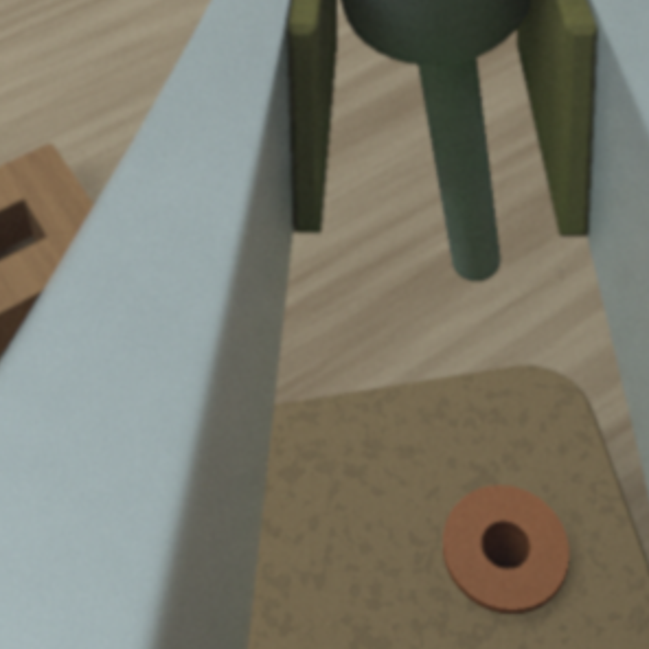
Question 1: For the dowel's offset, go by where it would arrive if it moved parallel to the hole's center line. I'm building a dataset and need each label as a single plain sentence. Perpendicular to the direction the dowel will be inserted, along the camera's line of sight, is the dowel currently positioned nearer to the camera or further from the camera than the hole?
It is positioned further from the camera.
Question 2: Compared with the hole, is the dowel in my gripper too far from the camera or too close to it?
It's too far from the camera.
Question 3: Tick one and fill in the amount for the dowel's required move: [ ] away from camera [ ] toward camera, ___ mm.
Toward camera, 11.2 mm
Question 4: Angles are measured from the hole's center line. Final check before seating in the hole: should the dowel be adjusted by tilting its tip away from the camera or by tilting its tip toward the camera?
It should be adjusted by tilting its tip 11° toward the camera.
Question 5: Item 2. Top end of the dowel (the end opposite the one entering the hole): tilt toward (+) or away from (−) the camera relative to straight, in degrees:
11°
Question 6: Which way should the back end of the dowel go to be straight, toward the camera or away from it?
Away from the camera, by 11°.
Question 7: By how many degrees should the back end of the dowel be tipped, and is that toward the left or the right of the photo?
5°, toward the right.
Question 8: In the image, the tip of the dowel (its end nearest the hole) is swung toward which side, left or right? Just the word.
right
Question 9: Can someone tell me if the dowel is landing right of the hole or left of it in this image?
It's landing left of it.
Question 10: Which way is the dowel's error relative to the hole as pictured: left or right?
Left
